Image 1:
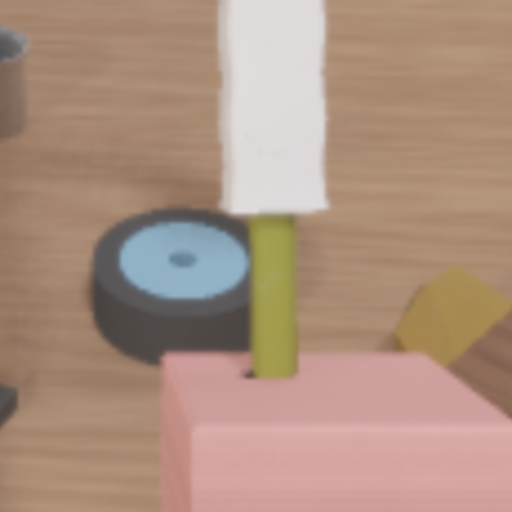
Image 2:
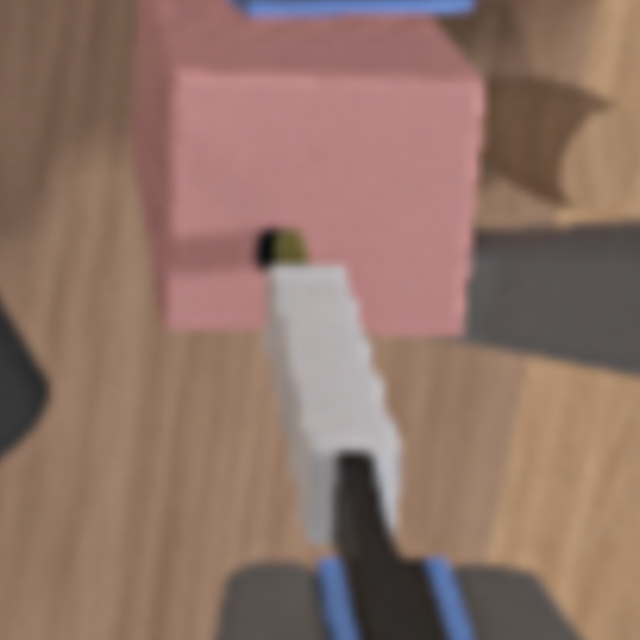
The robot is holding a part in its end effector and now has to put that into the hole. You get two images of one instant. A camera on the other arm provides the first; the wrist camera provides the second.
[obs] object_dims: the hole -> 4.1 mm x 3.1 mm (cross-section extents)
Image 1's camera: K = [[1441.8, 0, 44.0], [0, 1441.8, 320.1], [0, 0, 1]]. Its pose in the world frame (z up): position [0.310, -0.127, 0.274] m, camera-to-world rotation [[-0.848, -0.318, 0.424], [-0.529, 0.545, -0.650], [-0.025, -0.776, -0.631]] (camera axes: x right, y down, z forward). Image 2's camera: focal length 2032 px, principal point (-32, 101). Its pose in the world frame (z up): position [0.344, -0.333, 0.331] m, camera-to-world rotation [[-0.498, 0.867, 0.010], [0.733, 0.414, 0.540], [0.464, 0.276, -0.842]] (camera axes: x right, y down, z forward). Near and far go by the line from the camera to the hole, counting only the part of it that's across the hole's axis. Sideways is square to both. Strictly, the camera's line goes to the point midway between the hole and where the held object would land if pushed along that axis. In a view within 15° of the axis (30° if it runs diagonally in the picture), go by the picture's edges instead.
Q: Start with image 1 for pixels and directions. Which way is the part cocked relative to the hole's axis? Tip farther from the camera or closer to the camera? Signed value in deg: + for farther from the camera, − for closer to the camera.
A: -1
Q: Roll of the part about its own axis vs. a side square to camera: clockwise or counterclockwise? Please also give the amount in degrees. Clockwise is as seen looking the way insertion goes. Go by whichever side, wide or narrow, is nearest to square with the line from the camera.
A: Unclear from this view: probably between 2° counterclockwise and 48° counterclockwise. A closer look or another angle would help.
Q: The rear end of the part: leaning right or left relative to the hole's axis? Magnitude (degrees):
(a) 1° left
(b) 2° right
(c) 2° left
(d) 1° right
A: c
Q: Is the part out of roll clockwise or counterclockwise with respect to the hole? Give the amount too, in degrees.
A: Unclear from this view: somewhere between 4° clockwise and 32° counterclockwise. I'd look again from closer, or from another side.
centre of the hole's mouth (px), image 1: (266, 374)
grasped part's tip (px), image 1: (275, 375)
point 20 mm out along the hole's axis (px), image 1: (273, 127)
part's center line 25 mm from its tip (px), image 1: (270, 60)
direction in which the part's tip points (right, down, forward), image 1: [0.04, 0.99, 0.15]
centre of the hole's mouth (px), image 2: (274, 250)
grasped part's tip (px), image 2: (288, 246)
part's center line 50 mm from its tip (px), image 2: (363, 539)
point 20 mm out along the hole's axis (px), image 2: (304, 338)
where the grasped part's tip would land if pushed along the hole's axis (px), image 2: (288, 245)
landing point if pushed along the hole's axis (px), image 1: (275, 377)
